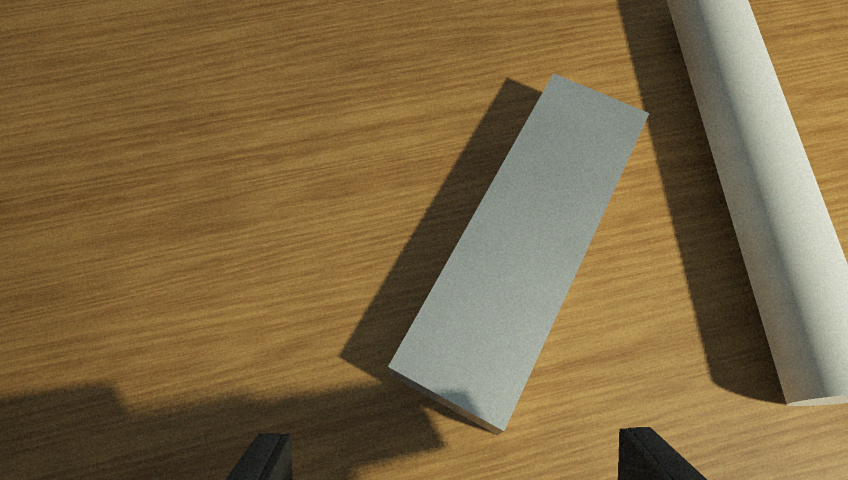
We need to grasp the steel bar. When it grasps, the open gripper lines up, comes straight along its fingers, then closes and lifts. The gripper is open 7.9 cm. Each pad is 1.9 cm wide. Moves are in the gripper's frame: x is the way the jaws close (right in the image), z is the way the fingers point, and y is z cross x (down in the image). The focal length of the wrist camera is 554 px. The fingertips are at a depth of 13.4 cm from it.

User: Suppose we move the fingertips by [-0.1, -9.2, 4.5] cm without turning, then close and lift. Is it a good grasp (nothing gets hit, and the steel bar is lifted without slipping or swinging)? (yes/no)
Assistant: no
